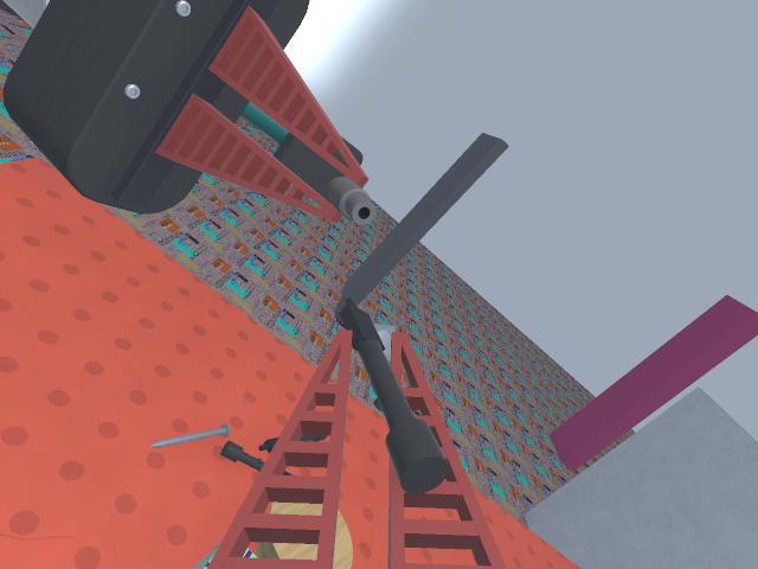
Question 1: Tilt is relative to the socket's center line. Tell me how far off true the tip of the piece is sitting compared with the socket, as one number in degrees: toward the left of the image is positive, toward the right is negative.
-6°
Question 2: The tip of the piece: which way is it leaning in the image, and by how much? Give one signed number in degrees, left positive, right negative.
-6°
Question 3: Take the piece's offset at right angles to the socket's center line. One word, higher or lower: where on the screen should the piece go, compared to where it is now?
higher
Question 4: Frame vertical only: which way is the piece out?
Toward the bottom
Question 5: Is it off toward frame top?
No
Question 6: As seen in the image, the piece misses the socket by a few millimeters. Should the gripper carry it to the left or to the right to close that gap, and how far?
To the right, 10.2 mm
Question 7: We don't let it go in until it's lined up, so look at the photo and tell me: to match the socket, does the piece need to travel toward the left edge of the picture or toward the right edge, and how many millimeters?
Toward the right edge, 10.2 mm
